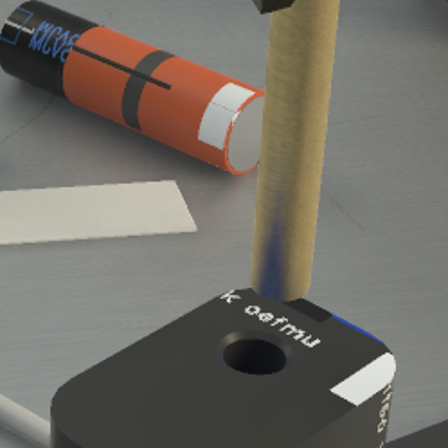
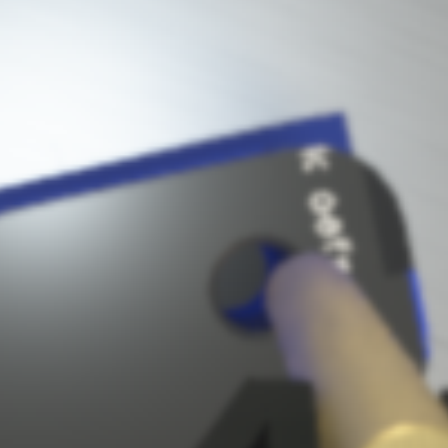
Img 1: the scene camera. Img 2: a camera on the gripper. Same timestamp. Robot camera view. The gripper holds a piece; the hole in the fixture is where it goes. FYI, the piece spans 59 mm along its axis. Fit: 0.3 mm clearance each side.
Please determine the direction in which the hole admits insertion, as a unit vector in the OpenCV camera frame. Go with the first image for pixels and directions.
[-0.04, 0.90, 0.44]
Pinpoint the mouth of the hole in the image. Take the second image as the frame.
(261,288)
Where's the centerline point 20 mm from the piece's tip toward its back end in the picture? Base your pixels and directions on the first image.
(292,145)
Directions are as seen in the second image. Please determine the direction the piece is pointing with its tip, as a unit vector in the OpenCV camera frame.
[0.04, -0.25, 0.97]
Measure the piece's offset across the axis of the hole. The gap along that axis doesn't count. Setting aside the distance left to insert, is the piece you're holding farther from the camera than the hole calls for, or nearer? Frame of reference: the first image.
Farther
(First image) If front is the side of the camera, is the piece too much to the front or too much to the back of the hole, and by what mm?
Too much to the back, 2 mm.
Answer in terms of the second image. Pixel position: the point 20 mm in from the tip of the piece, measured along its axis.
(334,344)
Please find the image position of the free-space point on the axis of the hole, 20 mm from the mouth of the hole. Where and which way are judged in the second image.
(297,308)
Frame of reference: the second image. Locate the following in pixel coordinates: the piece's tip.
(310,298)
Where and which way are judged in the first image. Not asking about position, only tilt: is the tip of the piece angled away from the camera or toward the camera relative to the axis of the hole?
Away
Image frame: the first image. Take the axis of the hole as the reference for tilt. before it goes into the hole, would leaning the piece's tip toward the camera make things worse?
no
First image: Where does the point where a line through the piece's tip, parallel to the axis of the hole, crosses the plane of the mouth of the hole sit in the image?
(273,345)
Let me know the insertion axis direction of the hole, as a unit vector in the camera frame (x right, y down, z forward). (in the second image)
[-0.03, -0.17, 0.98]
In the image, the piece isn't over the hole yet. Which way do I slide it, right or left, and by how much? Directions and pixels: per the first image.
Left, 2 mm
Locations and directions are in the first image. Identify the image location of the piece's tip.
(279,281)
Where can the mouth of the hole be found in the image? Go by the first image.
(255,352)
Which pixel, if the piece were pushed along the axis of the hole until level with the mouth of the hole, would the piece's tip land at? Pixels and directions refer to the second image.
(292,289)
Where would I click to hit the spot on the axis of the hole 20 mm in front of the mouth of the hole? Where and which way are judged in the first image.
(268,211)
